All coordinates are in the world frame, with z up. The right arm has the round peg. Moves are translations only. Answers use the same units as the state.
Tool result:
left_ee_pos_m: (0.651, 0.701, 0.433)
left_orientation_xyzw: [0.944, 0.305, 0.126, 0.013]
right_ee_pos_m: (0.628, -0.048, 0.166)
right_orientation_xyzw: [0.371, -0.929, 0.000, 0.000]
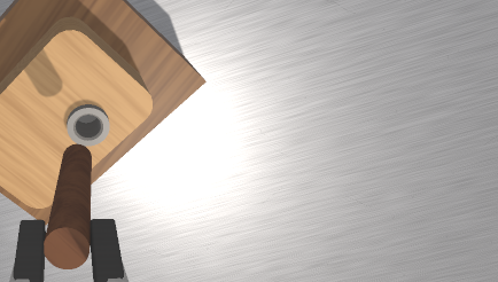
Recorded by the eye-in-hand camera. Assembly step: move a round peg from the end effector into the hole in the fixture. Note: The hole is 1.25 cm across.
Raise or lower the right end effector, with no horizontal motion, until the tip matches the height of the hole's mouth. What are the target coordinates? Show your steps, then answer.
Now at (0.628, -0.048, 0.166)
Move by (0.000, 0.000, -0.029)
x: 0.628 + 0.000 = 0.628
y: -0.048 + 0.000 = -0.048
z: 0.166 - 0.029 = 0.137
Final answer: (0.628, -0.048, 0.137)
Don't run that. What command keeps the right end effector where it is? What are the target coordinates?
(0.628, -0.048, 0.166)
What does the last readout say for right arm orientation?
[0.371, -0.929, 0.000, 0.000]
